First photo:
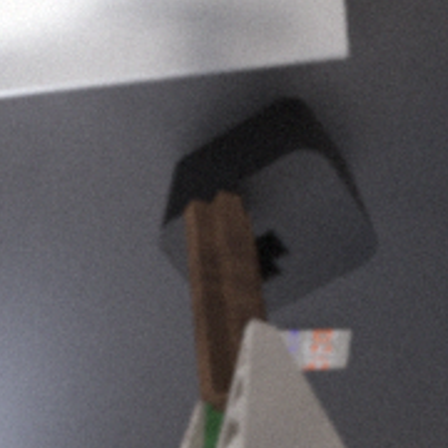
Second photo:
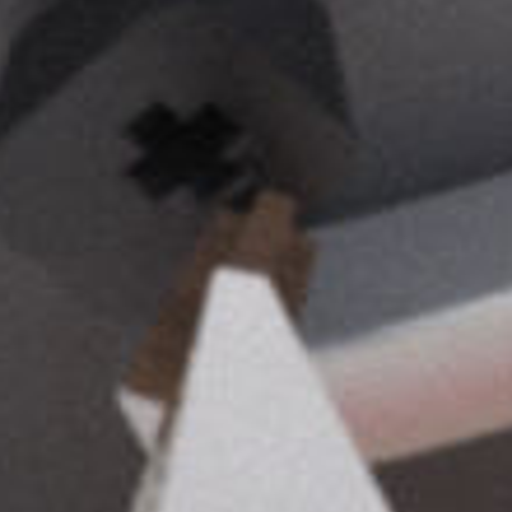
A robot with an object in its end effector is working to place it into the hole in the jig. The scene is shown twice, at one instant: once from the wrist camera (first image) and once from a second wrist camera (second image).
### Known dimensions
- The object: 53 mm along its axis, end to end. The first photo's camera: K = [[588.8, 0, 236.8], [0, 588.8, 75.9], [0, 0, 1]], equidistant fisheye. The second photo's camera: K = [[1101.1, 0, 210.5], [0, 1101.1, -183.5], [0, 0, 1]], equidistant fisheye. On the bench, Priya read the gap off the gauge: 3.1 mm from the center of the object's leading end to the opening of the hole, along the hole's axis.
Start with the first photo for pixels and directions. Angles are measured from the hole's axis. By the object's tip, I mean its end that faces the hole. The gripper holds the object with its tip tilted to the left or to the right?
The tip is tilted to the left.
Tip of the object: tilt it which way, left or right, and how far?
7.0° to the right
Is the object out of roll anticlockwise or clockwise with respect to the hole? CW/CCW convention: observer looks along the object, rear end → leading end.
Anticlockwise
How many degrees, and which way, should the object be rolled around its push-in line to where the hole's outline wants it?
30.9° clockwise.
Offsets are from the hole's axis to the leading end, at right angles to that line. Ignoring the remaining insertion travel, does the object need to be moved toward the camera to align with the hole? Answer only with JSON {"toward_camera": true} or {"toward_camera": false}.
{"toward_camera": false}
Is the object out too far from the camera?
No
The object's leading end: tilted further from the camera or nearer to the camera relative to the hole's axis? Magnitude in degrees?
20.5 degrees nearer
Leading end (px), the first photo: [216, 213]
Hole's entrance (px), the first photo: [252, 256]
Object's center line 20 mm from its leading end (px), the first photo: [224, 275]
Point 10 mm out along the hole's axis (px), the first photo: [252, 277]
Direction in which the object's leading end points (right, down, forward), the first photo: [-0.12, -0.60, 0.79]
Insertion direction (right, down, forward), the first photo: [0.00, -0.29, 0.96]
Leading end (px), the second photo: [264, 240]
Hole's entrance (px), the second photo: [183, 157]
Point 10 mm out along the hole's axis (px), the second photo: [182, 195]
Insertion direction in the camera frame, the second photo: [0.00, -0.29, 0.96]
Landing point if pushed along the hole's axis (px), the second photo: [264, 229]
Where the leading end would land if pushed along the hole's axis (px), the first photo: [217, 207]
